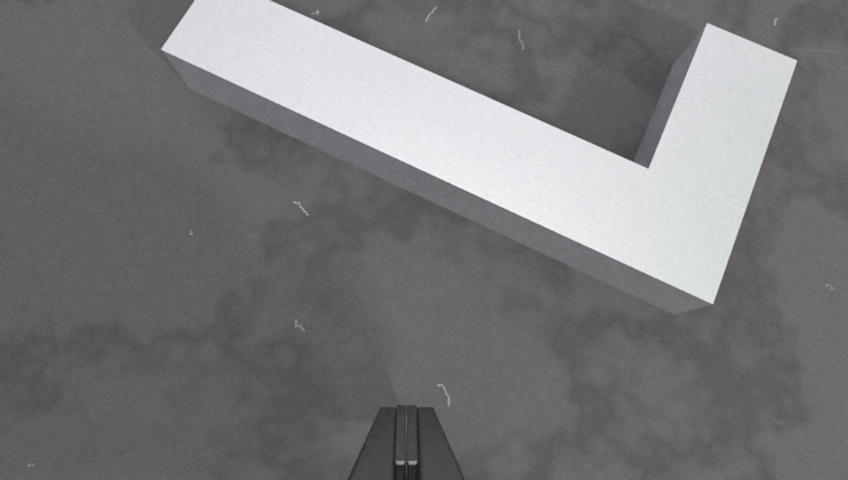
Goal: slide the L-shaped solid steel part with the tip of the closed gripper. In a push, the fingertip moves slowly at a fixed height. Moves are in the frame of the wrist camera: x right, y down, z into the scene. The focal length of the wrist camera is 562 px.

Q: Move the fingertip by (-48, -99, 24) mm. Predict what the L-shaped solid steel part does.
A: It slides, and turns clockwise by about 10° (seen from above).

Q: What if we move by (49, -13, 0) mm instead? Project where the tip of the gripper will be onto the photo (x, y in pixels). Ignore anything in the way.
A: (605, 372)
